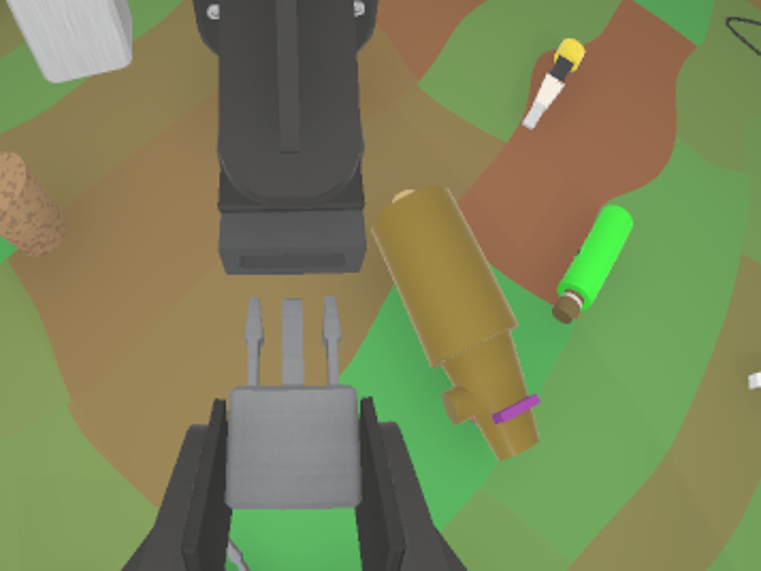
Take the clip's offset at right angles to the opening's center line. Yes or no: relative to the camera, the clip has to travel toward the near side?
Yes
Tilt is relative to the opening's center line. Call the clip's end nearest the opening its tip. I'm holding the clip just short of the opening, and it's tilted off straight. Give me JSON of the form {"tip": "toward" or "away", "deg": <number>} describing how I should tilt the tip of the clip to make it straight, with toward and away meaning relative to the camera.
{"tip": "toward", "deg": 5}
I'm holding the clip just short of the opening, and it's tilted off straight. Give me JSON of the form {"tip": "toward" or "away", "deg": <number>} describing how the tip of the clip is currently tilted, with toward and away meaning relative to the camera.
{"tip": "away", "deg": 5}
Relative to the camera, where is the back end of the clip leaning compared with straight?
Toward the camera
